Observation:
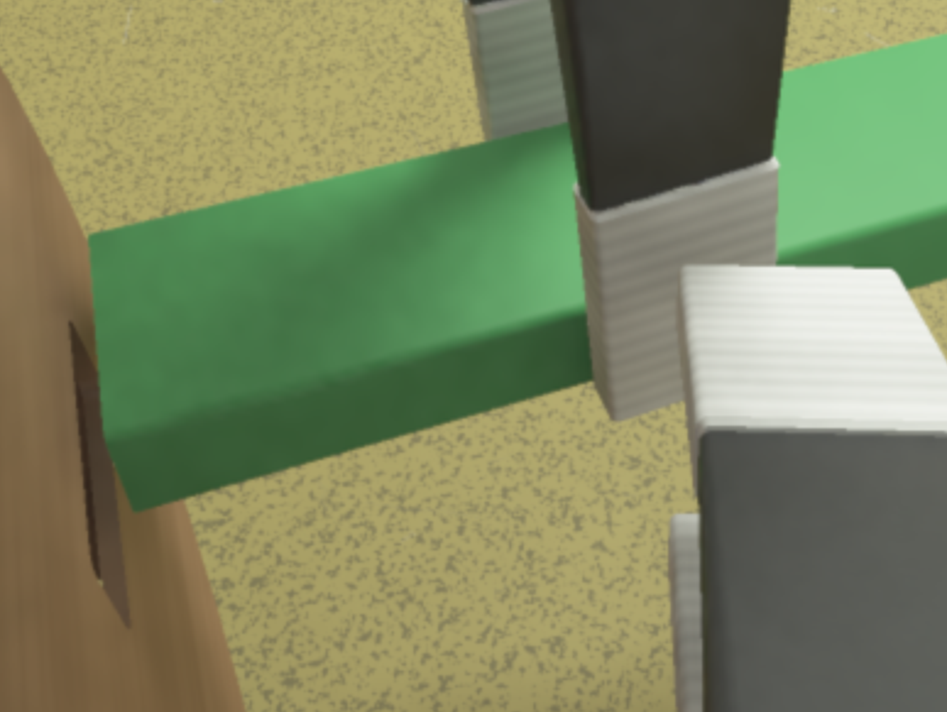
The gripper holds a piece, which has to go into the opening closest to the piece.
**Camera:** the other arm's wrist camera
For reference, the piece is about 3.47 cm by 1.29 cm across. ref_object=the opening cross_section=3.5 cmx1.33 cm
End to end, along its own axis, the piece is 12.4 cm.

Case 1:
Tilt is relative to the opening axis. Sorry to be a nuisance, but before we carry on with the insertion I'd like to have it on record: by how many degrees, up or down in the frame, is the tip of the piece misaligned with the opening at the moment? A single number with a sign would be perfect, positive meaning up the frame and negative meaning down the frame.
+2°

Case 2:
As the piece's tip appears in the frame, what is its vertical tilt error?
Tip tilted up

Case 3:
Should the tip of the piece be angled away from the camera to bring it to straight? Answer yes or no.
yes

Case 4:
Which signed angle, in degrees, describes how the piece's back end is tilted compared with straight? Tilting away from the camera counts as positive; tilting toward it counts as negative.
+2°

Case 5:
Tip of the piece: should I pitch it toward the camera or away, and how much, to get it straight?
Away, 2°

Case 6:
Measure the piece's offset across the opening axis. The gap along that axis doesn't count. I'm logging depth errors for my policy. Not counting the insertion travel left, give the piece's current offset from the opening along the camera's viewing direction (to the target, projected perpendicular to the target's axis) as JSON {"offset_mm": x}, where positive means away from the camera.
{"offset_mm": 4.1}

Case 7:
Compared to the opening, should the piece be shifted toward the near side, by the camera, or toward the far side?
Toward the near side, 4.1 mm.

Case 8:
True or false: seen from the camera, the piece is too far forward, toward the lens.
False

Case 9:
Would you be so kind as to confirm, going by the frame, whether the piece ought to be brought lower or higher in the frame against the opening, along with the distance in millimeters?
Lower, 10.2 mm

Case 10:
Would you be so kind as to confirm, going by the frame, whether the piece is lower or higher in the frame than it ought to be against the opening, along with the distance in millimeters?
Higher, 10.2 mm

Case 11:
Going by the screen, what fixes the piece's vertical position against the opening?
Bring it lower
